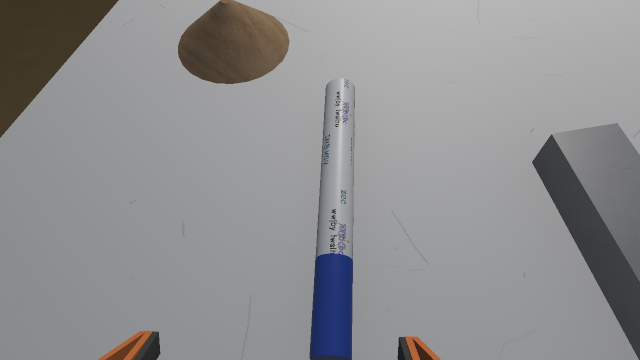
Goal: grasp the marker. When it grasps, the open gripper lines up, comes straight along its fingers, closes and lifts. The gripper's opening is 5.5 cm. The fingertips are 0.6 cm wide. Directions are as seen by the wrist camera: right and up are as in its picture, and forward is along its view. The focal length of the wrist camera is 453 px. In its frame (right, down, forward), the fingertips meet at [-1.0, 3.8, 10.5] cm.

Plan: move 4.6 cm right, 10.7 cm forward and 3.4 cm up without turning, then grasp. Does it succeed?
No

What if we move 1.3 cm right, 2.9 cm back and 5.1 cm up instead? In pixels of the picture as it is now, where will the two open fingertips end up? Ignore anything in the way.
[175, 99] and [504, 104]
